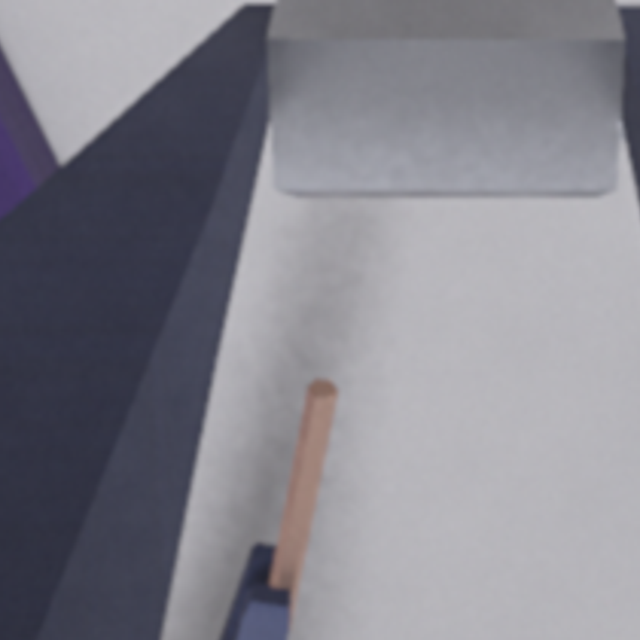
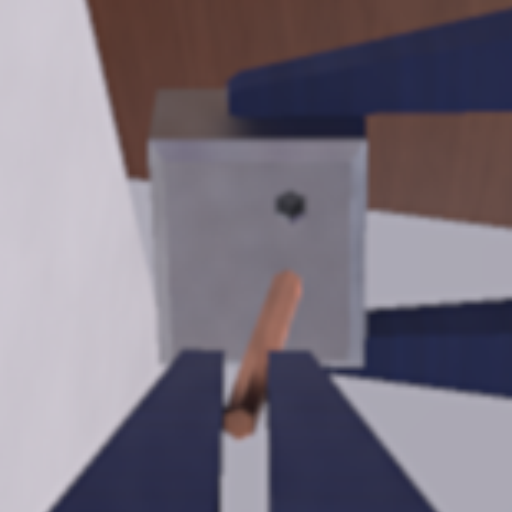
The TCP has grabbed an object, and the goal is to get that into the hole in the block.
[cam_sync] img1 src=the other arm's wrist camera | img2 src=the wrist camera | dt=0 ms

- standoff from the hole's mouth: 25.0 mm

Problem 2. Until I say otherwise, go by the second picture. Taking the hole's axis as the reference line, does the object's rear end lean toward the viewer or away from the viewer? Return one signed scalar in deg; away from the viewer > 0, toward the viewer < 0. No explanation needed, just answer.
-10.2

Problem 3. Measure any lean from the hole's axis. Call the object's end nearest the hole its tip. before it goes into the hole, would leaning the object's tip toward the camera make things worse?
no
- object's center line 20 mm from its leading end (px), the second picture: (261, 357)
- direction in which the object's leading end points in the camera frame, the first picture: [0.18, -0.85, -0.49]
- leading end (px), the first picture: (323, 387)

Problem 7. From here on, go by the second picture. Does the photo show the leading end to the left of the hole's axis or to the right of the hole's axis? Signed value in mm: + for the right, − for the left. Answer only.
-0.2
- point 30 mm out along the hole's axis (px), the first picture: (370, 430)

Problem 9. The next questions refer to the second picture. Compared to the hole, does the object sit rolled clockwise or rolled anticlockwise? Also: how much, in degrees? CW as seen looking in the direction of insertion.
Unclear from this view: somewhere between 12.0° clockwise and 16.0° anticlockwise. A closer look or another angle would help.
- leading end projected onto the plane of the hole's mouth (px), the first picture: (316, 159)
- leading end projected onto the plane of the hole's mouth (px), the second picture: (290, 171)
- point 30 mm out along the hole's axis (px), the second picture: (287, 348)
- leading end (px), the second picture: (287, 283)
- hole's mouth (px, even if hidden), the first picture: (365, 159)
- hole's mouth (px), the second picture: (290, 207)

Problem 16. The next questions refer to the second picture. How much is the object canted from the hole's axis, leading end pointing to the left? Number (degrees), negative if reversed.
-6.0

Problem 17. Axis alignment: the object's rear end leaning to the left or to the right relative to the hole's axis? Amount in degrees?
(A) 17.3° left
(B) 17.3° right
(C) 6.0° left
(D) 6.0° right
C

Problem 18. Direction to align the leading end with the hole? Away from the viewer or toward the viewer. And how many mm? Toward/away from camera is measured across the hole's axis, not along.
away, 4.4 mm

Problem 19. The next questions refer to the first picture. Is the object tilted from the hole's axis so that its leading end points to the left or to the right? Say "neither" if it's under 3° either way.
right

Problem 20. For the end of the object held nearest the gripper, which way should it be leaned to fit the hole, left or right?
right
